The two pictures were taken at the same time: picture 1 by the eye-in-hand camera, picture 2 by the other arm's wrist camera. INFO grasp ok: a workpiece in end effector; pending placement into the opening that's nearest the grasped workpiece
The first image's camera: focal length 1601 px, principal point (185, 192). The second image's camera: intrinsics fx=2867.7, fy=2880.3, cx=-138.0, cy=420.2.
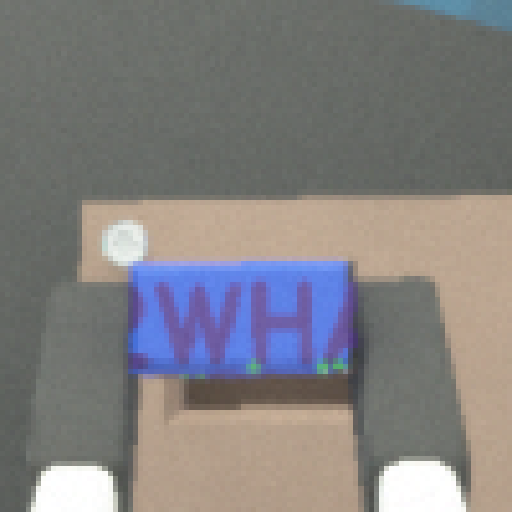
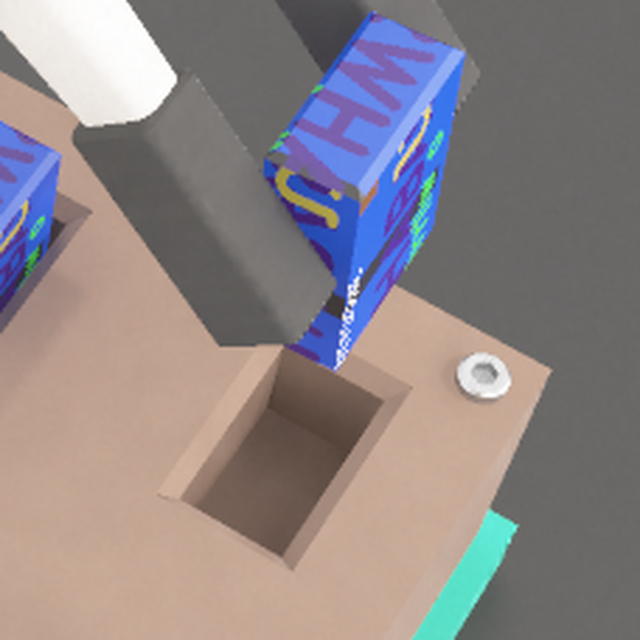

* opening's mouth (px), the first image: (274, 355)
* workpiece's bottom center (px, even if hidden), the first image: (245, 329)
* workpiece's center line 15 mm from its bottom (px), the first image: (243, 322)
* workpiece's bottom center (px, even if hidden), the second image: (339, 283)
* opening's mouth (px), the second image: (285, 440)
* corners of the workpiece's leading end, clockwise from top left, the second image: (348, 203), (419, 235), (330, 366), (258, 331)
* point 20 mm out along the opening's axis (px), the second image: (317, 337)
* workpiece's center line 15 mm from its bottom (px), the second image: (354, 186)
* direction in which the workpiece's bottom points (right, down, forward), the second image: [0.05, 0.55, 0.83]
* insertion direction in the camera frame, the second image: [-0.03, 0.50, 0.87]
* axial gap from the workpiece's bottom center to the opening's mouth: 25 mm
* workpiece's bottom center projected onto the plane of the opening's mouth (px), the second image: (298, 414)
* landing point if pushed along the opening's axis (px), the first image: (245, 359)
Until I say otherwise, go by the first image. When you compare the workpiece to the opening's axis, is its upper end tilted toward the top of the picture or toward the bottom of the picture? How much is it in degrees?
6 degrees down
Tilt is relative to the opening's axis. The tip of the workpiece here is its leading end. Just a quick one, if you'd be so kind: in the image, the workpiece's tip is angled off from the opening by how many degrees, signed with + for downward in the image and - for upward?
-6°
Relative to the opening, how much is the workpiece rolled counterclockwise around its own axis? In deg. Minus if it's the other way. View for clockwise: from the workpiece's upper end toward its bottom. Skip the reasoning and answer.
0
